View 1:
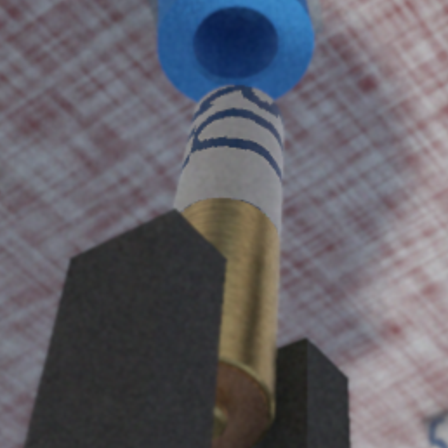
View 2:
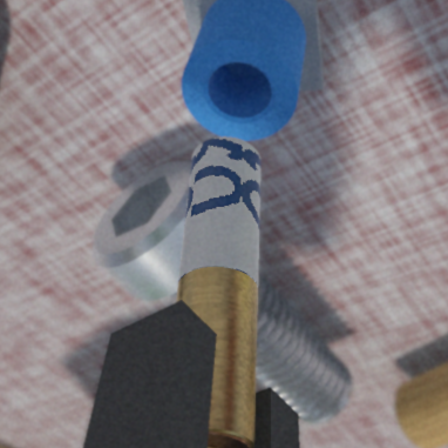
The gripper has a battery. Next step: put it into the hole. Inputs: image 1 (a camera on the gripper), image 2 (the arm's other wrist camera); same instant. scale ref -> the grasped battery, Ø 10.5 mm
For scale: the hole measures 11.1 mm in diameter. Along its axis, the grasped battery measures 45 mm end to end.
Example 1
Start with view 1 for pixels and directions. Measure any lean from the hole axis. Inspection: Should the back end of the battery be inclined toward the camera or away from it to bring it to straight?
The back end should be inclined 9° away from the camera.
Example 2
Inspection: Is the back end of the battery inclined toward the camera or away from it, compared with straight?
The back end is inclined 9° toward the camera.
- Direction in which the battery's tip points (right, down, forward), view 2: [0.01, -0.77, 0.64]
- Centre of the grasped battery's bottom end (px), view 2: [226, 159]
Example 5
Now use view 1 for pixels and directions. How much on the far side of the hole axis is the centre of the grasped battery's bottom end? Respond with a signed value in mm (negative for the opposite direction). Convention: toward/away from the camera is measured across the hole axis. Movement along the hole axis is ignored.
-0.6
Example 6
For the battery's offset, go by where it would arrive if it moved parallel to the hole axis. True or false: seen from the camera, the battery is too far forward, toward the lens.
True
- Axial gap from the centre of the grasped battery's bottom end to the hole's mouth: 17.5 mm
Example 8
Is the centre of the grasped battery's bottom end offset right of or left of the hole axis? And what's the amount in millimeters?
0.6 mm left
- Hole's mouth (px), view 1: [236, 46]
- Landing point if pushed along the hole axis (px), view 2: [242, 96]
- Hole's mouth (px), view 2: [239, 93]
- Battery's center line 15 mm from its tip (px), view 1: [229, 197]
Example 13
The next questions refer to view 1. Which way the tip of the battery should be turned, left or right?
It should be turned to the left.
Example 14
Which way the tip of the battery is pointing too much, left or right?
It points too much to the right.
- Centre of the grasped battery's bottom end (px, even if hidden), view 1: [238, 124]
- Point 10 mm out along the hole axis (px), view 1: [240, 91]
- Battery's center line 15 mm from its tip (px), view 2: [221, 238]
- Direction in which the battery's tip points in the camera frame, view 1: [0.01, -0.43, 0.90]
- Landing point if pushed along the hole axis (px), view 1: [231, 42]
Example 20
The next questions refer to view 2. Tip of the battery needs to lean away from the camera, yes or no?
Yes
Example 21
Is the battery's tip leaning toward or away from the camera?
It's leaning toward the camera.
